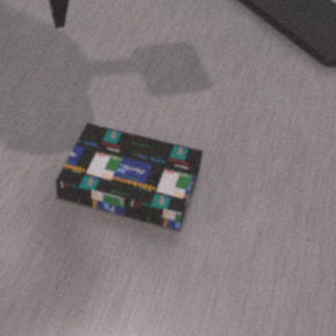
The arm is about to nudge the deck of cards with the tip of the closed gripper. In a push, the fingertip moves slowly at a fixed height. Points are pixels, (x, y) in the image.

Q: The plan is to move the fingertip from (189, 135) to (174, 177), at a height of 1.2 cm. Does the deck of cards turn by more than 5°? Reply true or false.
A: true

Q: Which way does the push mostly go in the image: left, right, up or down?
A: down
